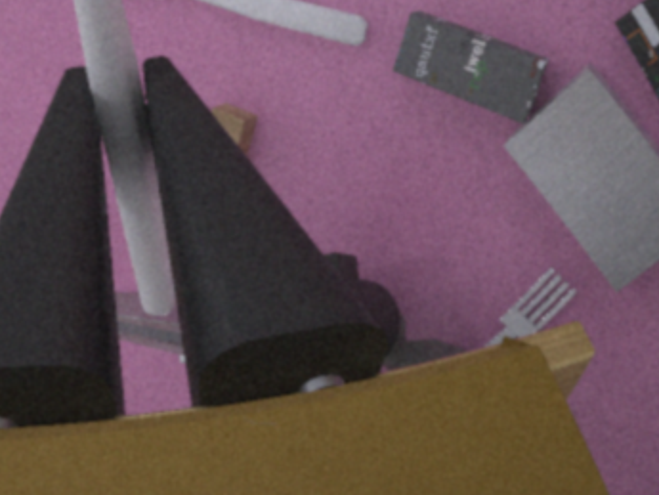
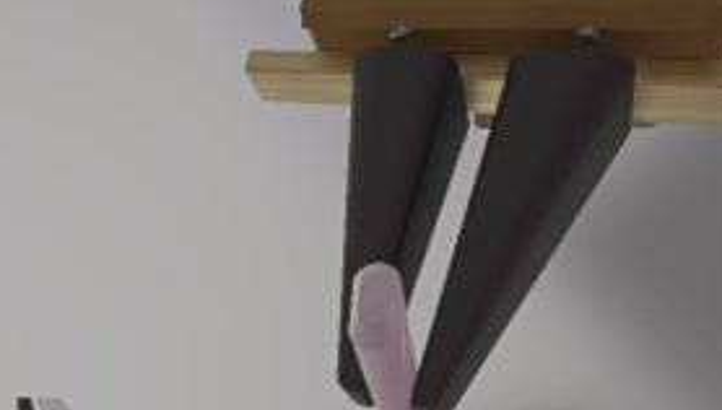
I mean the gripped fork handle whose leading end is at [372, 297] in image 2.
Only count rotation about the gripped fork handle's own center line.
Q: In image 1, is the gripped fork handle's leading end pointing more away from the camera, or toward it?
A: away

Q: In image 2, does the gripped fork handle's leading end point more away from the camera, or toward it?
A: toward

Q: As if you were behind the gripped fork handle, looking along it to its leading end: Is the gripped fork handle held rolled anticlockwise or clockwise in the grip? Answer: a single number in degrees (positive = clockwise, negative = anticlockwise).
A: 12
